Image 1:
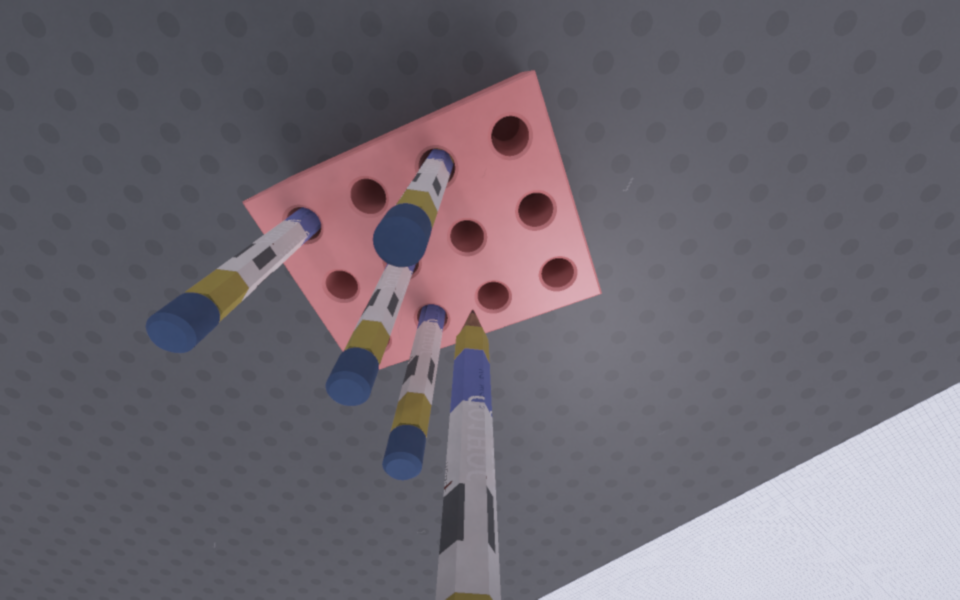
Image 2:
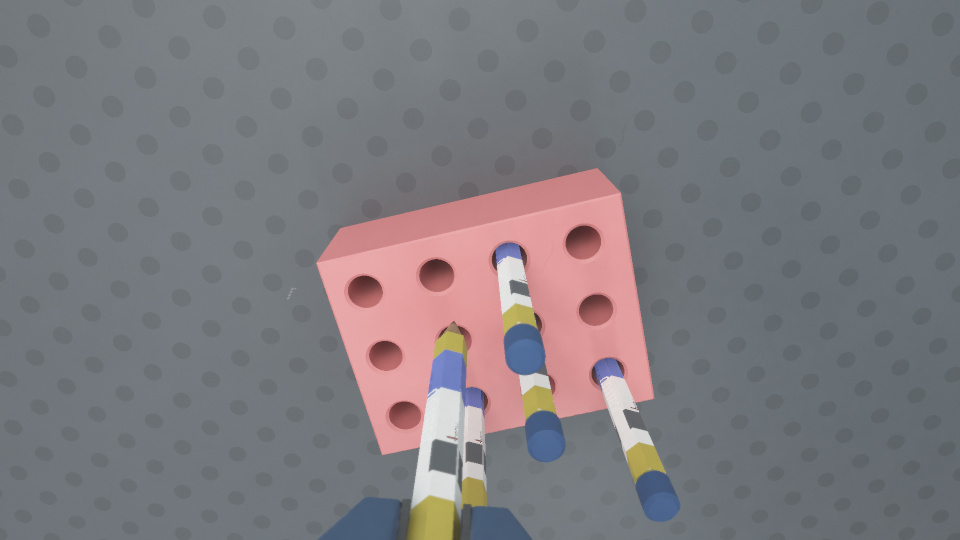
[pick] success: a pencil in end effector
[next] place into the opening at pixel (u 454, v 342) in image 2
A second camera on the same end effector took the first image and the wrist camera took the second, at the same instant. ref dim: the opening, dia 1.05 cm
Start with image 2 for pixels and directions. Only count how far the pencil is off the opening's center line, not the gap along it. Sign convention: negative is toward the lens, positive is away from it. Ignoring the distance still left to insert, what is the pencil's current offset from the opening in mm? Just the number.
-15

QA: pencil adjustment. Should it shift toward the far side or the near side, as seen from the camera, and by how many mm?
Far side, 15 mm
